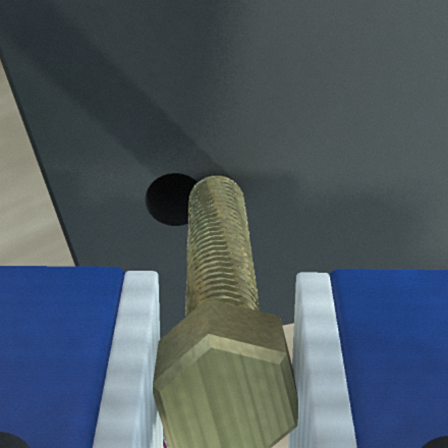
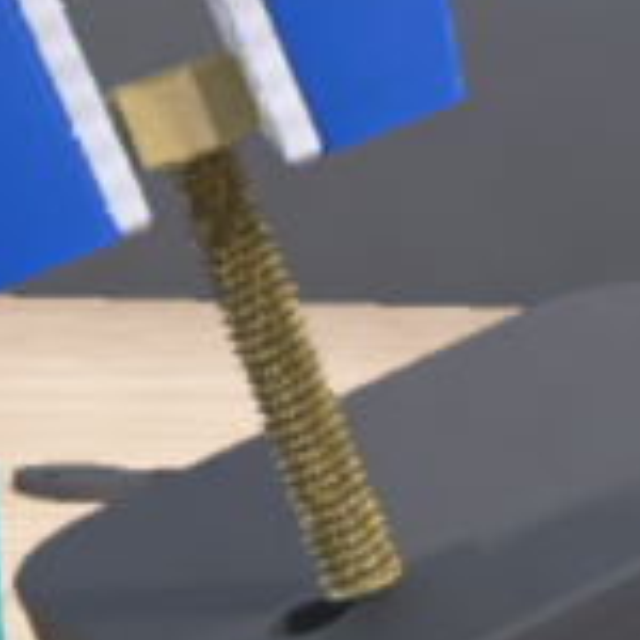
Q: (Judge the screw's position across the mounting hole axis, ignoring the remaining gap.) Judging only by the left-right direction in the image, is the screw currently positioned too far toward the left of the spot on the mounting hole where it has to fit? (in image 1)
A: No
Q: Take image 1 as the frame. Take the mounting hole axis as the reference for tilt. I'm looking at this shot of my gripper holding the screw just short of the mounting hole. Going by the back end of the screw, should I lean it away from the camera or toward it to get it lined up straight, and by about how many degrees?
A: Away from the camera, 8°
